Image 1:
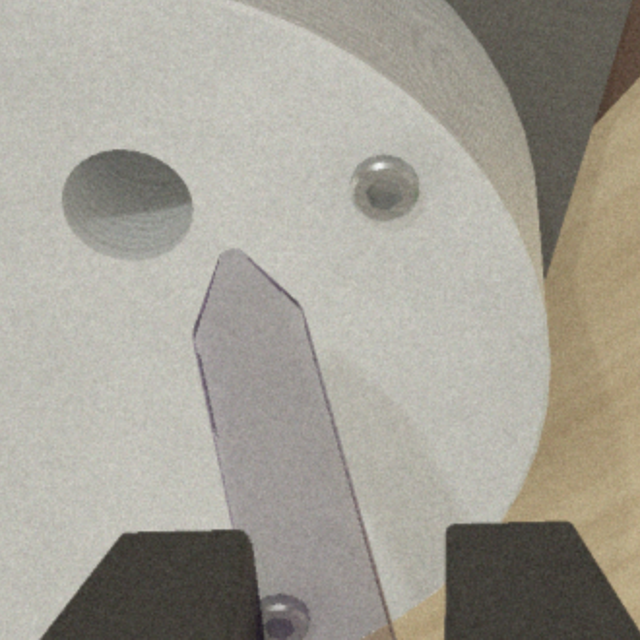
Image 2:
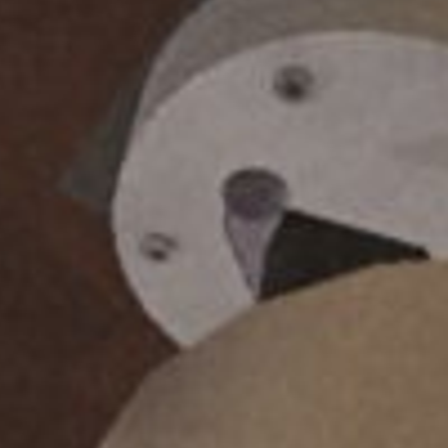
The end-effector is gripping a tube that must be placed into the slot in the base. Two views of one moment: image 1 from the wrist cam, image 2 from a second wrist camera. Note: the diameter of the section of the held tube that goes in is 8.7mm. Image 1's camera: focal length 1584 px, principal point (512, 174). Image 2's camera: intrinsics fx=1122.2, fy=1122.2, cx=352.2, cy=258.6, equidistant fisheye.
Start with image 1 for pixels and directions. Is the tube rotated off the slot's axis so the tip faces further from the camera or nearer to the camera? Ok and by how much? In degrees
Nearer, 7 degrees
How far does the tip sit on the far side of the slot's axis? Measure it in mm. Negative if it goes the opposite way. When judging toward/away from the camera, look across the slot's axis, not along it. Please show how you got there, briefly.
Image 1: tip at (231, 258), slot at (127, 206)
Image 2: tip at (241, 196), slot at (255, 195)
Let g be the gap along the axis, d the offset away from image 1's camera, and s the offset to the right in image 1
s ≈ 9.6 mm
In image 1 it looks 1.4 mm out along the axis: 0.55 g + 0.84 d - 0.05 s = 1.4
In image 2 it looks -2.1 mm across the axis (right is positive): 0.83 d + 0.55 s = -2.1
Solving: g = 17.0 mm, d = -8.9 mm
=> -8.9
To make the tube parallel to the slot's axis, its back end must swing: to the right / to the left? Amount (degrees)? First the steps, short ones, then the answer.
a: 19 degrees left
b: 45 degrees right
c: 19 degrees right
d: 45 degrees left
Tip at (231, 258)
30 mm back along its center line: (308, 567)
If it were straight, that would be at (173, 515)
The difference has a component of 148.6 px to the right
At about 15.34 px/mm, that's 148.6 / 15.34 = 9.7 mm
Its back end leans asin(9.7 / 30) = 19° that way, so its tip points to the left
=> a
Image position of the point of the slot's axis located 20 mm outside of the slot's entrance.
(82, 336)
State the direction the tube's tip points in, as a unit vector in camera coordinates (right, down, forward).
[-0.29, -0.65, 0.70]
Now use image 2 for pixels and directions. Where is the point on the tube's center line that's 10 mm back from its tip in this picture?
(256, 228)
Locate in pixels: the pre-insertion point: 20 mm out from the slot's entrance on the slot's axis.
(246, 275)
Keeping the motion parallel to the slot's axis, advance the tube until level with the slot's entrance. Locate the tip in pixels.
(250, 132)
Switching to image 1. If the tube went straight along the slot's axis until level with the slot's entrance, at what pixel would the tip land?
(255, 154)
